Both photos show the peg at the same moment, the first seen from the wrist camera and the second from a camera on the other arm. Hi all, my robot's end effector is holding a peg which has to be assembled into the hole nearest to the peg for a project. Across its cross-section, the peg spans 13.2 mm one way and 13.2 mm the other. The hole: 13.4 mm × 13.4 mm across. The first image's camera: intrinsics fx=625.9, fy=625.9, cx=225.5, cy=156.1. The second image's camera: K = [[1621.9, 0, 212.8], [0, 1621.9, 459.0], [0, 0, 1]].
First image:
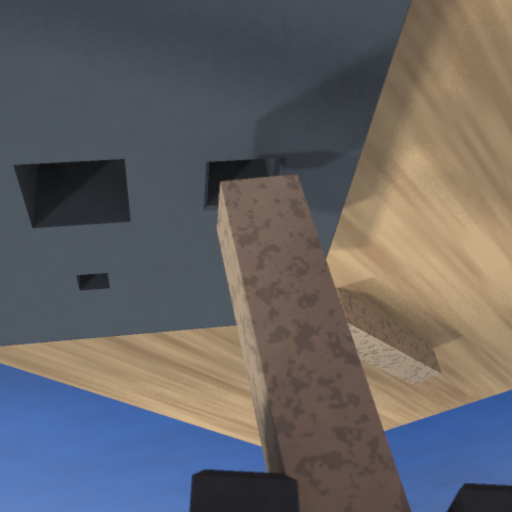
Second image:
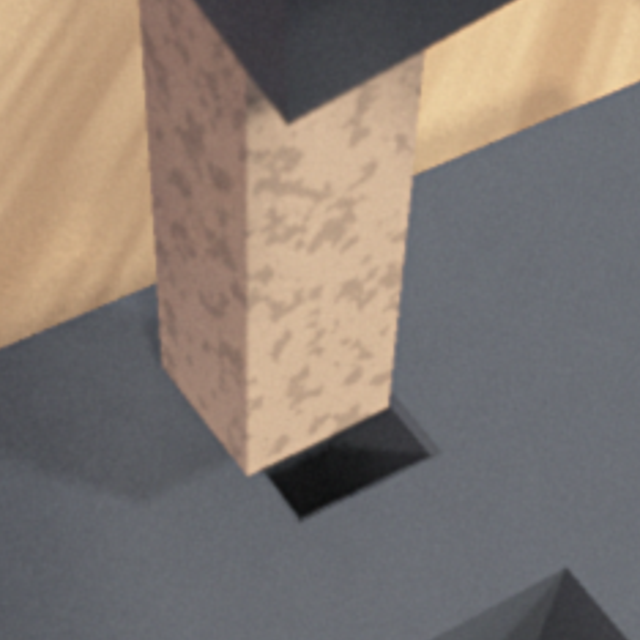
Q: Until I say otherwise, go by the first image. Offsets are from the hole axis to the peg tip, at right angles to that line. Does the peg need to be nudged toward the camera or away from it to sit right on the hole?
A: Away from it

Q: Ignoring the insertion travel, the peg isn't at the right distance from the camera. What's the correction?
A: Move it farther from the camera.

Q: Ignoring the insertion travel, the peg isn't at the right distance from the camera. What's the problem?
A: It's too close to the camera.

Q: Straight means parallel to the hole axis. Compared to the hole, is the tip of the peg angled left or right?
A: Left.

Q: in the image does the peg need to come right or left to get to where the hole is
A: left

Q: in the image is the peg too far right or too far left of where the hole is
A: too far right
